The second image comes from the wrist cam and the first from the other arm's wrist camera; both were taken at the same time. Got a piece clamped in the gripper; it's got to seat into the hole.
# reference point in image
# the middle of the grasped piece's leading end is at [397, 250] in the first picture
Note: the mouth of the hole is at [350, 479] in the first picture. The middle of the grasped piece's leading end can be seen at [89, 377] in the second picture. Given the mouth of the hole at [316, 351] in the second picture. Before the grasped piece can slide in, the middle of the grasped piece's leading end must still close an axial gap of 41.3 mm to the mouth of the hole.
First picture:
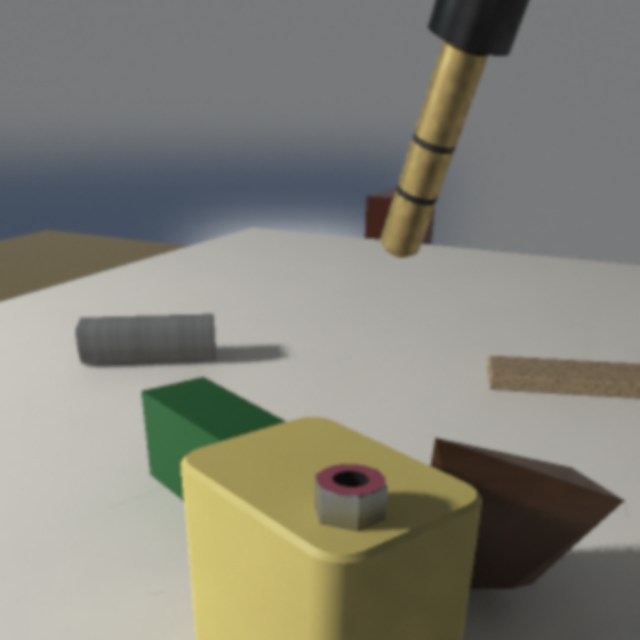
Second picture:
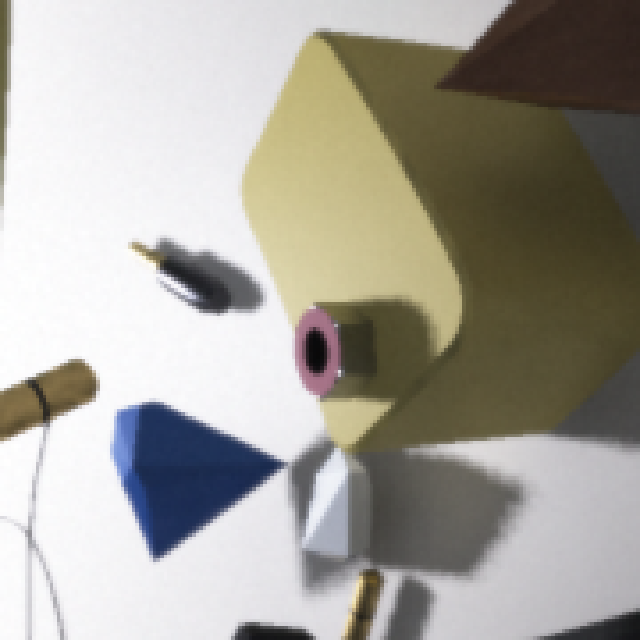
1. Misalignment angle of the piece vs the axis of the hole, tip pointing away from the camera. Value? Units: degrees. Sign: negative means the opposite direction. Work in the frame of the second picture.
+10.8
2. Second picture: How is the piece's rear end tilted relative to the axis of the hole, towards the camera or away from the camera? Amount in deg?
10.8° towards
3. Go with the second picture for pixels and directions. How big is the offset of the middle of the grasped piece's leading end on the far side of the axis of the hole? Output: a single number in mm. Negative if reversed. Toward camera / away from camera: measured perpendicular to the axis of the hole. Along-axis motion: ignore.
-6
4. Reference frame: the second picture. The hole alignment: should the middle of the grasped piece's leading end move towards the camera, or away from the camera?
Away
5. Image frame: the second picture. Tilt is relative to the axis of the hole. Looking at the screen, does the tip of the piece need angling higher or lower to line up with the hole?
Lower
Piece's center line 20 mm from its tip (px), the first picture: [442, 119]
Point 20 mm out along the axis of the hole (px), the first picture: [355, 376]
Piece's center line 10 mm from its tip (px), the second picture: [28, 404]
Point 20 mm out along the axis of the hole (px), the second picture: [206, 356]
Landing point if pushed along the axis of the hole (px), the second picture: [337, 364]
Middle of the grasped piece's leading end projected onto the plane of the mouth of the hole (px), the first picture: [382, 481]
